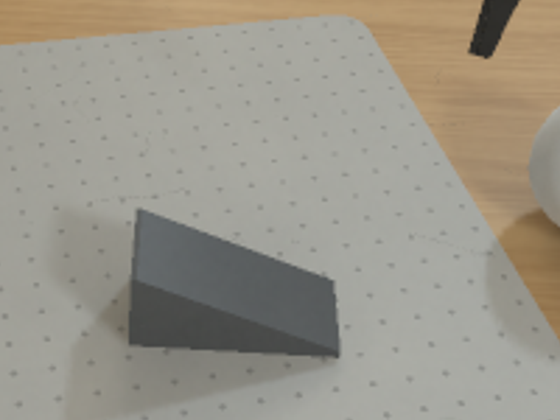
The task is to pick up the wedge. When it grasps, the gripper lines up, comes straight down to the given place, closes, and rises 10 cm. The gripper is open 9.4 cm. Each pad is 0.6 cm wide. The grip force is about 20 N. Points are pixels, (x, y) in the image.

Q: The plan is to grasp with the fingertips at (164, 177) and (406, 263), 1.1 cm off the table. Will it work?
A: No
